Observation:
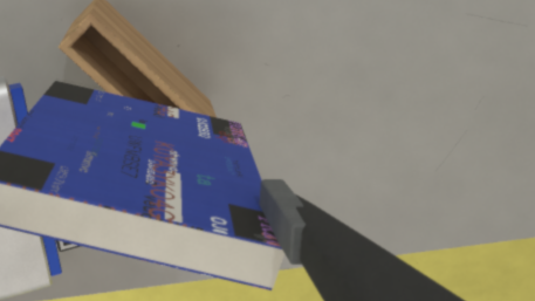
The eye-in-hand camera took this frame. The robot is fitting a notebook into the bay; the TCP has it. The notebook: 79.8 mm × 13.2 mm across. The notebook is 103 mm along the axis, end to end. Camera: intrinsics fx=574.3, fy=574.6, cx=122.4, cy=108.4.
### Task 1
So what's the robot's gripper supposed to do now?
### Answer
Swing the notebook's rear end 3° to the right and 3° further from the camera, pivoting on its leading end. Roll it 32° clockwise, as seen from its rear end. Then push it straight in.
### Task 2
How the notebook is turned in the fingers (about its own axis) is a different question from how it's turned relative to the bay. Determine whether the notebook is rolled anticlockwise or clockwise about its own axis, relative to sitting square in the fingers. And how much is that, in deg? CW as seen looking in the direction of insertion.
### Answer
12° clockwise
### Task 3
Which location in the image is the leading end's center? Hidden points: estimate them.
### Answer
(144, 116)
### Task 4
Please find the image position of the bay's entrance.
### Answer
(143, 95)
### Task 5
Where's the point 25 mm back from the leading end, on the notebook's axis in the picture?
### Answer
(141, 135)
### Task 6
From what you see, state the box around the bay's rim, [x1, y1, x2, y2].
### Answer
[70, 25, 213, 160]
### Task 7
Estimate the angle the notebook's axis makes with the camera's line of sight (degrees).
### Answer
17
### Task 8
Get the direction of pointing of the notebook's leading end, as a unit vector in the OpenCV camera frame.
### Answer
[0.08, -0.28, 0.96]
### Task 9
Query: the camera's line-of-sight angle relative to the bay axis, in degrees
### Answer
18
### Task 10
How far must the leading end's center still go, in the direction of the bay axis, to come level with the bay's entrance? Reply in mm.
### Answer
29 mm
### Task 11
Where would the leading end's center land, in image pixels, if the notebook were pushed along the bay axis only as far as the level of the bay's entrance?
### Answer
(143, 95)
